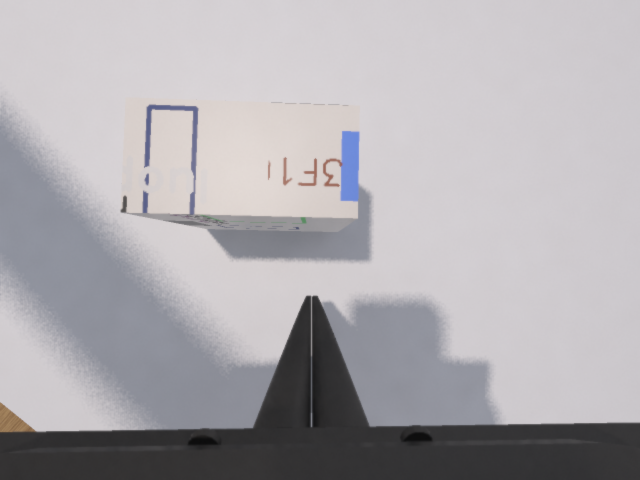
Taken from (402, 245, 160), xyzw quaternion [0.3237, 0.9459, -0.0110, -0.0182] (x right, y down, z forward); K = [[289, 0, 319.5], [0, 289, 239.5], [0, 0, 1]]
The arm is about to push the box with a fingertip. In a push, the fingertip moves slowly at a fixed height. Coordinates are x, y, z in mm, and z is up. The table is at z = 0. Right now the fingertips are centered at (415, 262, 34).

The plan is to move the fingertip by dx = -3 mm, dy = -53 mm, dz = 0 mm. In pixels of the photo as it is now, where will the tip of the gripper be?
(243, 198)

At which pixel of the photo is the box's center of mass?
(262, 184)

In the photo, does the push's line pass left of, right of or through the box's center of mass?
Left of it

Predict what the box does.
It slides, and turns clockwise by about 20° (seen from above).

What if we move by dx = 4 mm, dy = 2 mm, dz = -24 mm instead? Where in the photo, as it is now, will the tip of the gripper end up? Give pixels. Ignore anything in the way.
(308, 300)

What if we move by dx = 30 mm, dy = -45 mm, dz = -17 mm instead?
(207, 258)

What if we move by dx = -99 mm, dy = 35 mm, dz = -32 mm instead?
(491, 228)

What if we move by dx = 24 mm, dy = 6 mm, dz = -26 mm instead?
(281, 329)
